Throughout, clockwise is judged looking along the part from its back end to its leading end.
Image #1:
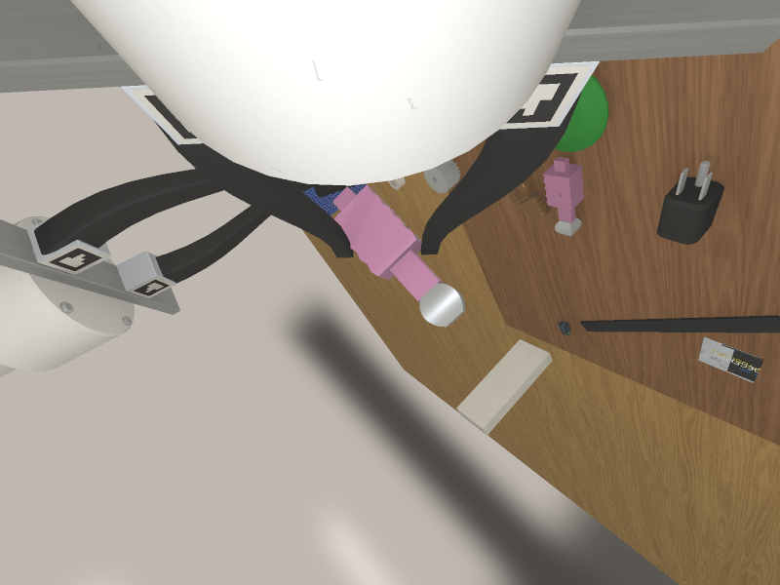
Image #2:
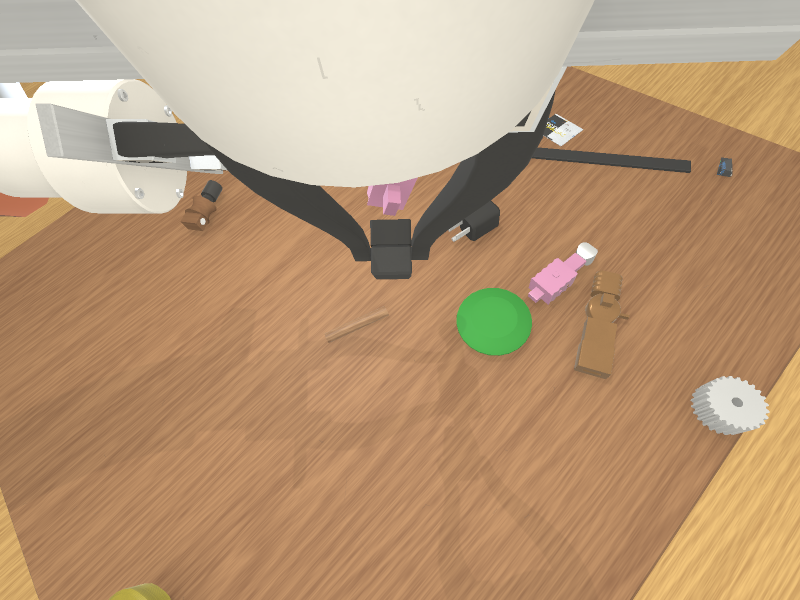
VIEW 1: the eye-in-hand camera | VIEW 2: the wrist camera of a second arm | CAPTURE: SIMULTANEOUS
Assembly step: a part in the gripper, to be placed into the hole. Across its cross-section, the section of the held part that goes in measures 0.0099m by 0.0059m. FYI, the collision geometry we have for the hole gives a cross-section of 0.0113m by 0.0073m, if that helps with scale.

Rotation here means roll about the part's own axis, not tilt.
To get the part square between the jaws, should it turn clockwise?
yes
